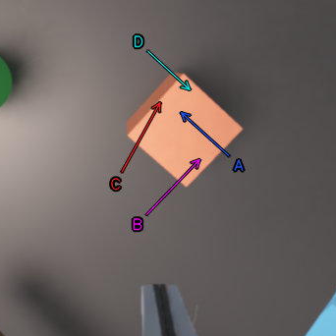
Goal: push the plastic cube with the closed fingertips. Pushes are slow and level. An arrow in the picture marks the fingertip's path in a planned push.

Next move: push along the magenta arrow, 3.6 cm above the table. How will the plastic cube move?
It slides, and turns counterclockwise by about 30° (seen from above).
